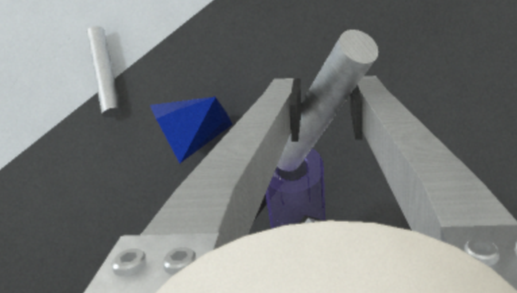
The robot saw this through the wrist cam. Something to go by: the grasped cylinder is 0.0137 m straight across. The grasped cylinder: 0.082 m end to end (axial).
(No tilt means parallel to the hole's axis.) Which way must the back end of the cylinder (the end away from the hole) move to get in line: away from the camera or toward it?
Away from the camera
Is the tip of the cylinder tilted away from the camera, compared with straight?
Yes
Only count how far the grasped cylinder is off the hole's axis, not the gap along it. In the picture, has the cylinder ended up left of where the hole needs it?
Yes
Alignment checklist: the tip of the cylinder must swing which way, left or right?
right
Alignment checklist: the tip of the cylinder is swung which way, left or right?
left
